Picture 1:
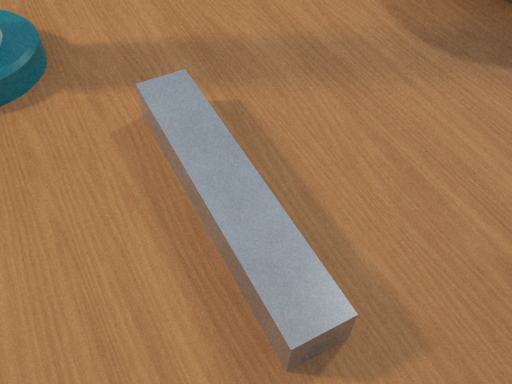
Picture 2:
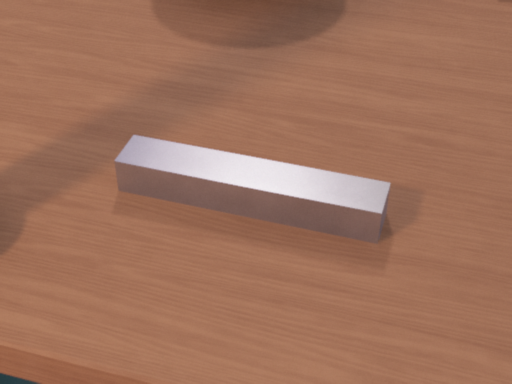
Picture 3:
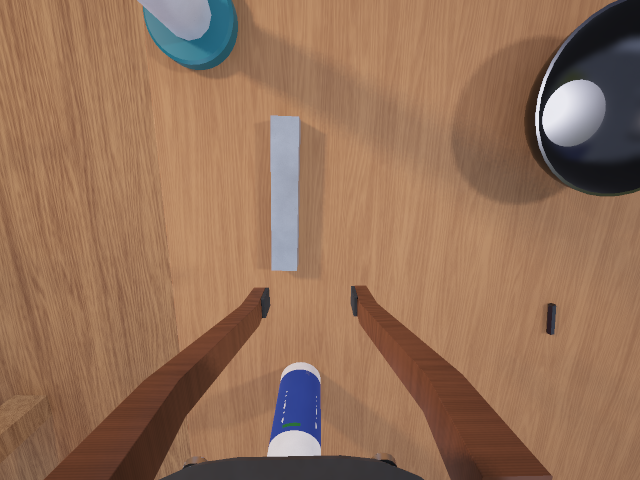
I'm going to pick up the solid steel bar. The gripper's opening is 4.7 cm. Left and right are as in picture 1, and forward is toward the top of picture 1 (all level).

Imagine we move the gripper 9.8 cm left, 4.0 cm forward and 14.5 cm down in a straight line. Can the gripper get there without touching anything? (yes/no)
yes
